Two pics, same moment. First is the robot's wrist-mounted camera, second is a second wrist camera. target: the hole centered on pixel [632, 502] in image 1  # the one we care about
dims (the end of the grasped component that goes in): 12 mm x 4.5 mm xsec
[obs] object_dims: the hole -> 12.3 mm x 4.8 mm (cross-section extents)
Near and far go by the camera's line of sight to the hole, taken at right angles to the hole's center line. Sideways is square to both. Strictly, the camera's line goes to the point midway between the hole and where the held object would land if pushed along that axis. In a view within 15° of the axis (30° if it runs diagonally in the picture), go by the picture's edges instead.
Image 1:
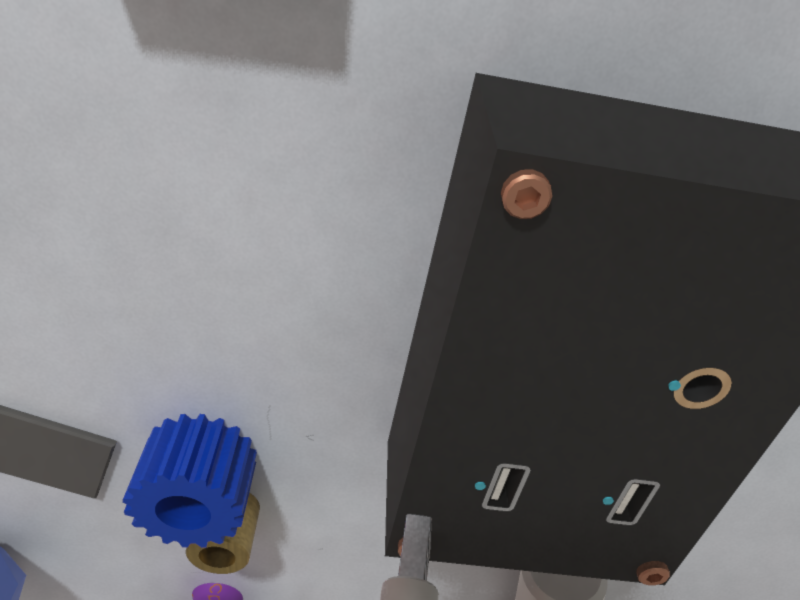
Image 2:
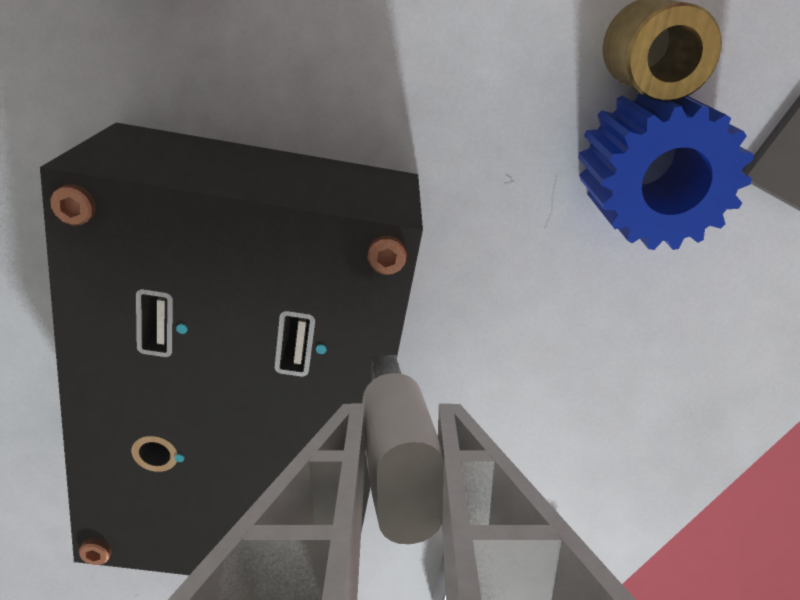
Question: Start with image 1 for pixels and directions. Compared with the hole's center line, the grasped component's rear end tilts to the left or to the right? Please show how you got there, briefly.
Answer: Tip at (419, 530)
10 mm back along its center line: (412, 584)
If it were straight, that would be at (420, 581)
The difference has a component of 9.3 px to the left
At about 5.73 px/mm, that's 9.3 / 5.73 = 1.6 mm
Its rear end leans asin(1.6 / 10) = 9° that way, so its tip points to the right
Answer: left
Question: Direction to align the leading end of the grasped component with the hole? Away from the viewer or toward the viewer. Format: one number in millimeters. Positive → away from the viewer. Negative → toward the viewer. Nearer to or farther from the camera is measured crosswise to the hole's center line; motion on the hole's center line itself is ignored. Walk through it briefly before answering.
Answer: Image 1: tip at (419, 530), hole at (632, 502)
Image 2: tip at (384, 385), hole at (154, 324)
Let g be the gap along the axis, d the offset away from image 1's camera, and s the offset to the right in image 1
s ≈ -41.0 mm
In image 1 it looks -3.9 mm out along the axis: 0.82 g + 0.56 d + 0.1 s = -3.9
In image 2 it looks -10.8 mm out along the axis: 0.58 g - 0.52 d + 0.62 s = -10.8
Solving: g = 11.0 mm, d = -15.8 mm
Answer: 15.8
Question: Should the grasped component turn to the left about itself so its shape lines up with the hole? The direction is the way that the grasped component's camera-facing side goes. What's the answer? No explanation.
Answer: no
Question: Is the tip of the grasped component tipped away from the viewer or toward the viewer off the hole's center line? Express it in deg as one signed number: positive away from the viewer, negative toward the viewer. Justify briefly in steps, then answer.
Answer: Tip at (419, 530)
10 mm back along its center line: (412, 584)
If it were straight, that would be at (420, 581)
The difference has a component of 3.6 px away from the viewer
At about 3.38 px/mm, that's 3.6 / 3.38 = 1.1 mm
Its rear end leans asin(1.1 / 10) = 6° that way, so its tip points toward the viewer
Answer: -6
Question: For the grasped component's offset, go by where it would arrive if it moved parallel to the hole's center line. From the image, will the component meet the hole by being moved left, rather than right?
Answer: No
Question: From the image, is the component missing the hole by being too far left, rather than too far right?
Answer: Yes
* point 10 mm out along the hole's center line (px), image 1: (647, 546)
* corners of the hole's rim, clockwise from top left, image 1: (632, 482), (655, 484), (632, 522), (610, 519)
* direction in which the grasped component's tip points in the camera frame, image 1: [0.14, -0.69, 0.71]
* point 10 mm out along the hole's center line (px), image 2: (135, 352)
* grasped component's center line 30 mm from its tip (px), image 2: (408, 484)
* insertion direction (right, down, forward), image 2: [0.00, -0.47, 0.88]
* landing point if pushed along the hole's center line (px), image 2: (385, 352)
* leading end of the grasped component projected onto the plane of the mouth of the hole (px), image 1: (418, 481)
